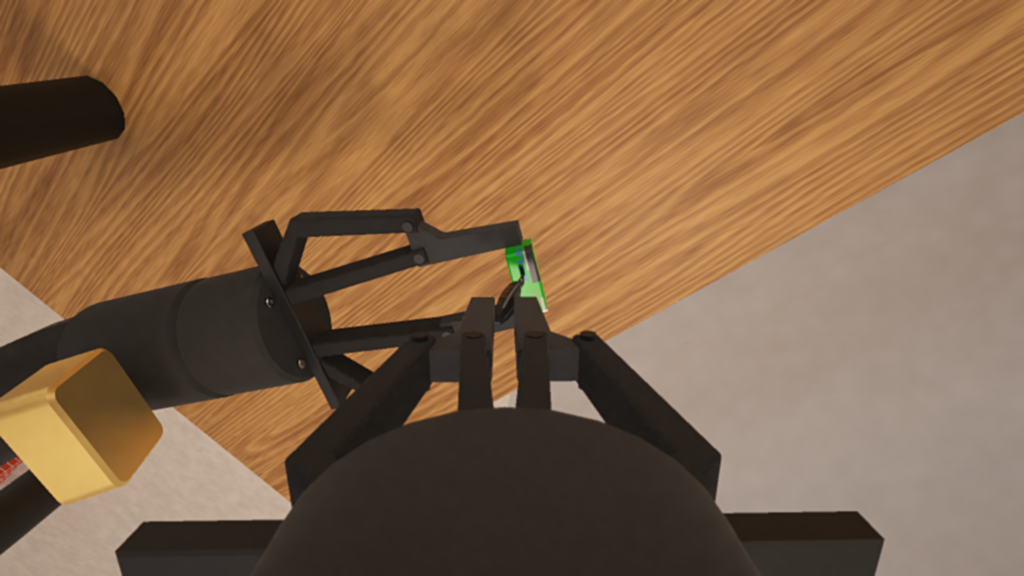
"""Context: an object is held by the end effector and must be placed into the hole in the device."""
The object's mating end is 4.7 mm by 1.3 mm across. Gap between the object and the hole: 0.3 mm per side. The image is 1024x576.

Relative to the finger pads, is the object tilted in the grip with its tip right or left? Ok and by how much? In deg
right, 19°
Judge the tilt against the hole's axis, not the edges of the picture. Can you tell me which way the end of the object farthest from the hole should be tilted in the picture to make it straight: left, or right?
Right
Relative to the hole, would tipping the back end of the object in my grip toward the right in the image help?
Yes
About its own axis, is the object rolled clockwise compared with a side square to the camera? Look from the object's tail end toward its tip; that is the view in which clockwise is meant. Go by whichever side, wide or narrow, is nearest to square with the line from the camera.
no
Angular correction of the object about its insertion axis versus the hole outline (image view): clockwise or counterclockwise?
counterclockwise
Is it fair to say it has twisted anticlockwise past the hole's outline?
No
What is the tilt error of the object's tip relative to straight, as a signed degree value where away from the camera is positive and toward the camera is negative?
-4°
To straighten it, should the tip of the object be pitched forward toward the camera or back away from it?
The tip should be pitched back away from the camera.
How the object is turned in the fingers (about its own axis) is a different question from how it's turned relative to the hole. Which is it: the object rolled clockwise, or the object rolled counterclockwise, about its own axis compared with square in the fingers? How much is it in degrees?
0°
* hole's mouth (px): (521, 270)
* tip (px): (522, 279)
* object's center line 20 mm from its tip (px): (507, 303)
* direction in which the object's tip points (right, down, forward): [0.31, -0.46, 0.83]
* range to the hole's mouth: 20.1 cm
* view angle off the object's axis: 32°
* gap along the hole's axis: 7.5 mm
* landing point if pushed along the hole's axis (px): (522, 272)
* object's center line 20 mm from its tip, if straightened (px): (524, 300)
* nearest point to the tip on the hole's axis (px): (522, 277)
